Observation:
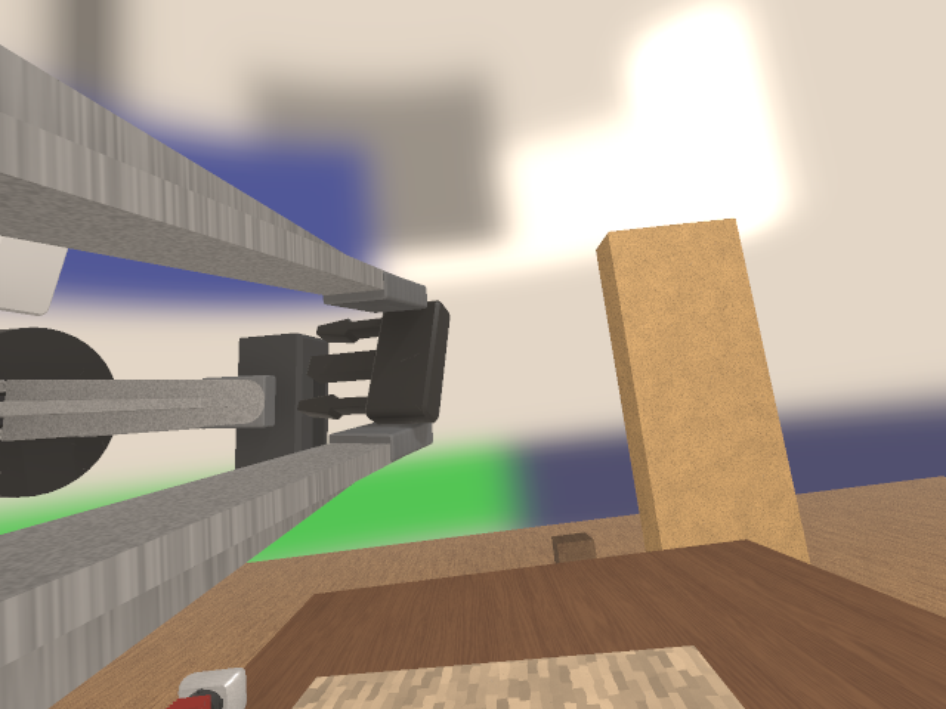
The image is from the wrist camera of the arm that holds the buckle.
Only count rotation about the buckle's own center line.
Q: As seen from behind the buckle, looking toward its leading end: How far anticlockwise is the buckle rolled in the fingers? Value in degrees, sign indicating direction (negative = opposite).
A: -25

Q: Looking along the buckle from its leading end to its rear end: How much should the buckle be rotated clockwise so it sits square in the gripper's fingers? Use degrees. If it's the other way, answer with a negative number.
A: 25
